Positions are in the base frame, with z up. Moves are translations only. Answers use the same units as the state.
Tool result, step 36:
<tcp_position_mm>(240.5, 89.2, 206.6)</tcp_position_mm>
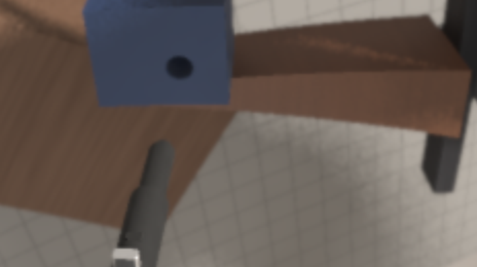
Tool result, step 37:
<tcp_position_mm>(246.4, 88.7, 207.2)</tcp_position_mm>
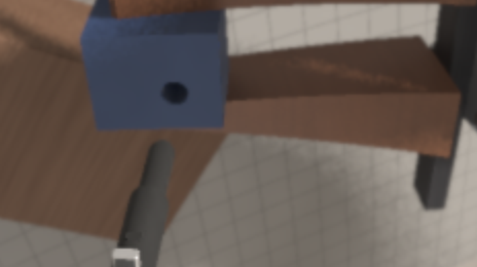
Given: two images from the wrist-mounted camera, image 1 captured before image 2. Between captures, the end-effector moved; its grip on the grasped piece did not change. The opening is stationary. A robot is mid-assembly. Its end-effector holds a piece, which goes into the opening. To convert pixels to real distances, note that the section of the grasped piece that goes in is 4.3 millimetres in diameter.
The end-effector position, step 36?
(240.5, 89.2, 206.6)

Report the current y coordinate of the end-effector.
88.7

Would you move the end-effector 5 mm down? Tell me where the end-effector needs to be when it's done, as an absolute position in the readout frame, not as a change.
(246.4, 88.7, 202.2)
